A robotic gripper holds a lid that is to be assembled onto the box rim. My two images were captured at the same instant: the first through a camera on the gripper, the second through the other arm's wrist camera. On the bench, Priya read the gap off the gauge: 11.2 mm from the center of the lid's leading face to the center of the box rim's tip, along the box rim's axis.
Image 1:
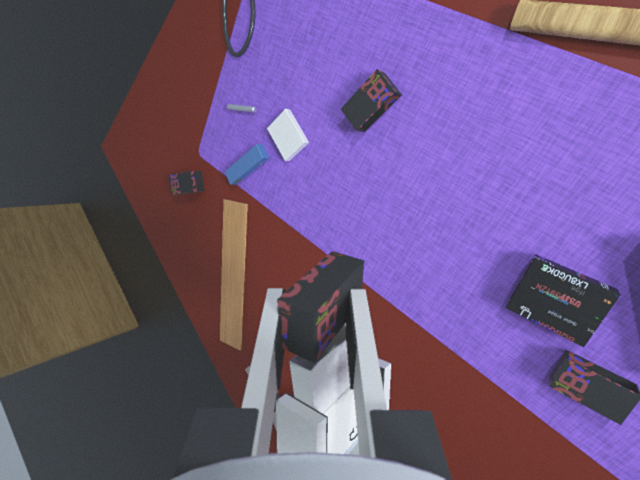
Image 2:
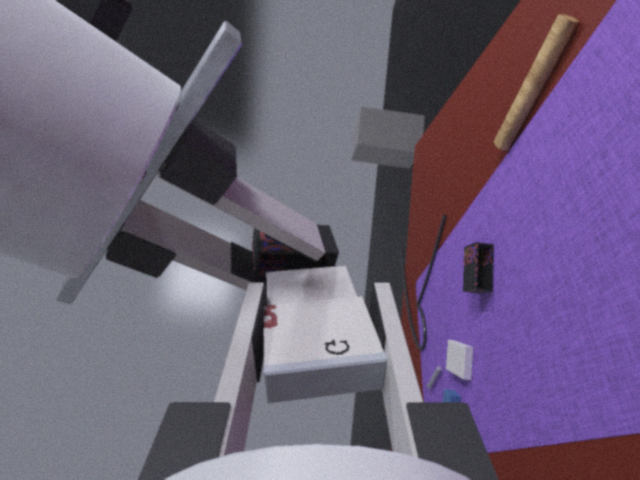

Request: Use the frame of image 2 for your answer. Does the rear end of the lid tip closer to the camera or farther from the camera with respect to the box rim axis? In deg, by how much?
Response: 11° closer

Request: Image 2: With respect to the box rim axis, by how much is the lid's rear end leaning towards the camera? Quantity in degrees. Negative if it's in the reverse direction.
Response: 11

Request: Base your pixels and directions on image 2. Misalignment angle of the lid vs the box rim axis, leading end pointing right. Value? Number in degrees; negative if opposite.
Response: 2

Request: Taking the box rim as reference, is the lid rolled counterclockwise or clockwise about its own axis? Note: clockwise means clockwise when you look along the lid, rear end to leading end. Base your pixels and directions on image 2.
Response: counterclockwise

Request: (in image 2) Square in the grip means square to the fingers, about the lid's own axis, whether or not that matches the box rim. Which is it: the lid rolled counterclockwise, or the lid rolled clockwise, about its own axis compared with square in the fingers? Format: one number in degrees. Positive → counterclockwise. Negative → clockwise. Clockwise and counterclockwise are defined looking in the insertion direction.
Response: -30

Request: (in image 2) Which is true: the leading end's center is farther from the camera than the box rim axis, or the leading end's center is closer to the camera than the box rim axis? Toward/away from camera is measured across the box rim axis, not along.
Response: closer

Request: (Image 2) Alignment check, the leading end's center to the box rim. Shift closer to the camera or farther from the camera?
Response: farther

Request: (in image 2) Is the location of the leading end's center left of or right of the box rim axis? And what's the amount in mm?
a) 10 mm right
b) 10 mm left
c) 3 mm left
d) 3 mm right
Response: c

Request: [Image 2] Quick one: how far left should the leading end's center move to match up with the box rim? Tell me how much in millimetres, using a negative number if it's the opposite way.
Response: -3

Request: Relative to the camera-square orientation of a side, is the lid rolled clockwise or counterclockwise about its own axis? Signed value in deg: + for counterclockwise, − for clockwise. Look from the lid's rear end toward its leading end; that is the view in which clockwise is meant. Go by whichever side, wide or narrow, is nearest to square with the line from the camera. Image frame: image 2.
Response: 18
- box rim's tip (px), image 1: (328, 342)
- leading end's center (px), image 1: (323, 324)
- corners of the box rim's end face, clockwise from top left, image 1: (289, 360), (342, 319), (362, 326), (309, 370)
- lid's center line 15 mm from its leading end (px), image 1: (324, 293)
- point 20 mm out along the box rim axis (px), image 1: (323, 300)
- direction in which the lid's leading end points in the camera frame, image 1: [-0.01, 0.88, 0.47]
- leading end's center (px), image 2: (297, 263)
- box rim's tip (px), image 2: (306, 279)
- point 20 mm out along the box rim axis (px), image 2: (302, 256)
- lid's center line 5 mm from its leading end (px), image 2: (295, 256)
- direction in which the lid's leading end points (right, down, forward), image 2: [0.19, 0.63, -0.76]
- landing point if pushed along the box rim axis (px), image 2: (299, 277)
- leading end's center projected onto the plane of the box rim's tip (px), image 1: (325, 347)

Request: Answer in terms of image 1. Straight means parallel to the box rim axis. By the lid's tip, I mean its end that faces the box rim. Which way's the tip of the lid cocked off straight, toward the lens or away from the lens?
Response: Away

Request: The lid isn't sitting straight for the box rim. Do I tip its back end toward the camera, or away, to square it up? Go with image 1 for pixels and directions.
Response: Away
